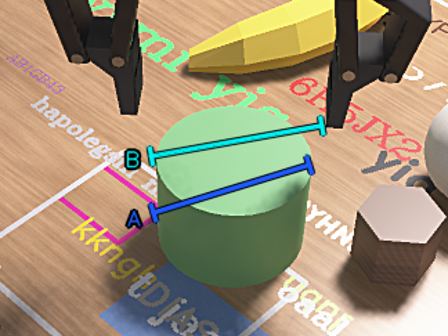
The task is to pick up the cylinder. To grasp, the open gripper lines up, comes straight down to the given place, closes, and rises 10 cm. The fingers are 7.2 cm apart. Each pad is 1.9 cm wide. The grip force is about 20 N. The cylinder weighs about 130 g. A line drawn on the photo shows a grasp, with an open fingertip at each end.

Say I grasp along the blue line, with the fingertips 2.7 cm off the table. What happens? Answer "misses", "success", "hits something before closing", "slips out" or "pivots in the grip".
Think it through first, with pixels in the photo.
Open fingertips: (153, 212) and (309, 165)
Way in: clear.
The fingers overlap it by 1.8 cm from their tips.
Width at the pads: 6.3 cm
Once gripped, the pads press on it head-on.
Weight: about 130 g
Center of mass: (232, 195), 0.0 cm horizontally from the middle of where it's gripped
The pads can hold that.
Answer: success
